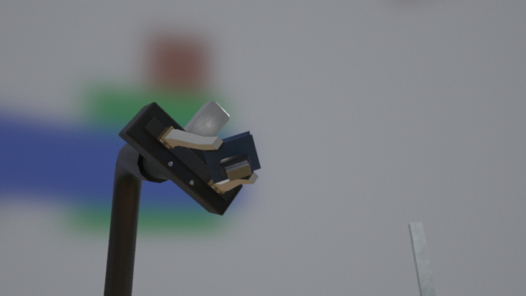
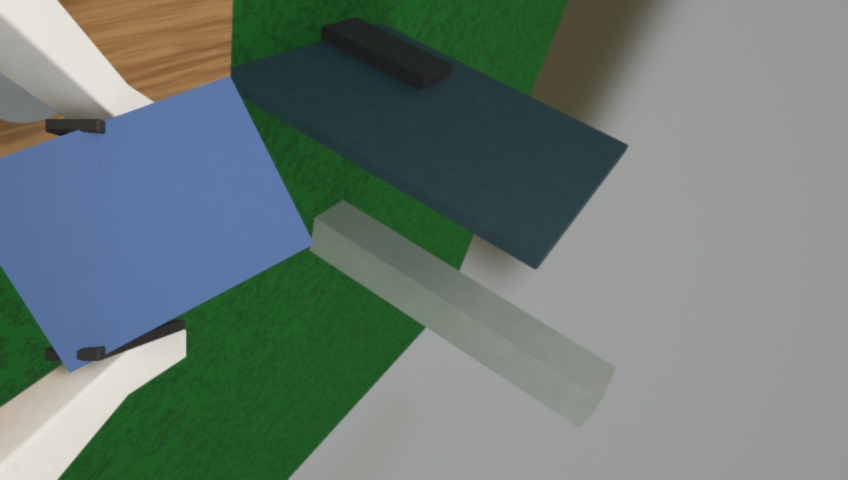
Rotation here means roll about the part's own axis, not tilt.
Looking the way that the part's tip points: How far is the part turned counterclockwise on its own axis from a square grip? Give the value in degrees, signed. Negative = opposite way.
27
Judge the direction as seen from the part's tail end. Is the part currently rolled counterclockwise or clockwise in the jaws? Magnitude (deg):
27° counterclockwise
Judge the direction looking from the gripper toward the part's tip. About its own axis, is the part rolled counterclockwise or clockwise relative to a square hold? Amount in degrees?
27° counterclockwise
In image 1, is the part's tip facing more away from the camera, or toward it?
Toward
